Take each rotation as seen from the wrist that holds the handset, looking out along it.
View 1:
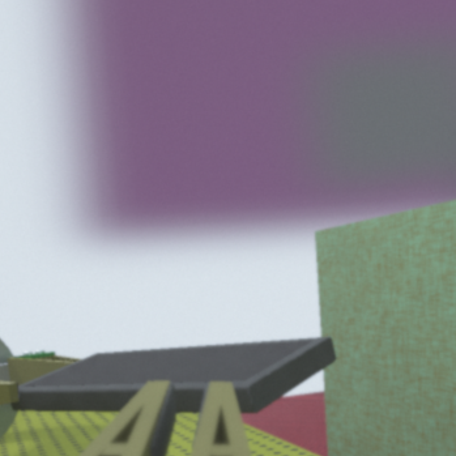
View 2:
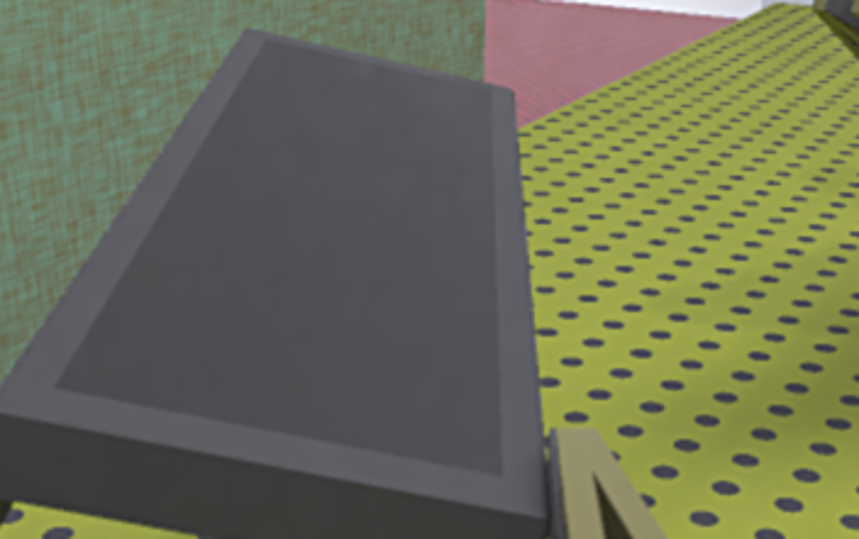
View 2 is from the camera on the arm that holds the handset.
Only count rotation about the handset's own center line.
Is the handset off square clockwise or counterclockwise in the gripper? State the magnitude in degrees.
Clockwise, 12°
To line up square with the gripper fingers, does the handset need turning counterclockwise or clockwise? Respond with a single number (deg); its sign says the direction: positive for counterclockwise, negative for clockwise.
12
